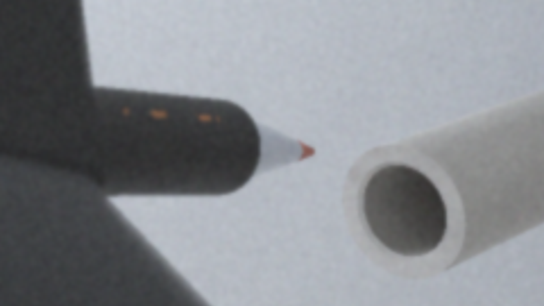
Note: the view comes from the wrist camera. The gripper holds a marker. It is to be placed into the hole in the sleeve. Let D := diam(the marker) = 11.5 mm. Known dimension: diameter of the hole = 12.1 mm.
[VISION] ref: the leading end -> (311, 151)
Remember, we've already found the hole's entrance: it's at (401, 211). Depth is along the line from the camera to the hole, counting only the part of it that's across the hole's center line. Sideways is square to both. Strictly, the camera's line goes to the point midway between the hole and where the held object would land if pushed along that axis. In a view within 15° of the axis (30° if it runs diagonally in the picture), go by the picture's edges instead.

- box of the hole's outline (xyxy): [360, 166, 444, 257]
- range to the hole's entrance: 17.8 cm
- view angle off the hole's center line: 35.9°
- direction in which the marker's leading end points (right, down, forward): [0.63, 0.08, 0.77]
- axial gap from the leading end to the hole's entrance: 1 mm
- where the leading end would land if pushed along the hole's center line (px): (318, 149)
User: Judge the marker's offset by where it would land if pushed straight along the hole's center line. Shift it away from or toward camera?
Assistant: Toward
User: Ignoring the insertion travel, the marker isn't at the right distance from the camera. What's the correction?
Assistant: Bring it closer to the camera.
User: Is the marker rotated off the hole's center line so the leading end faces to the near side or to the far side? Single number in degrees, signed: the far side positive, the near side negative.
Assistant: 15.6
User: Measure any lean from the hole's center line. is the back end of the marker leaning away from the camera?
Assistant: no
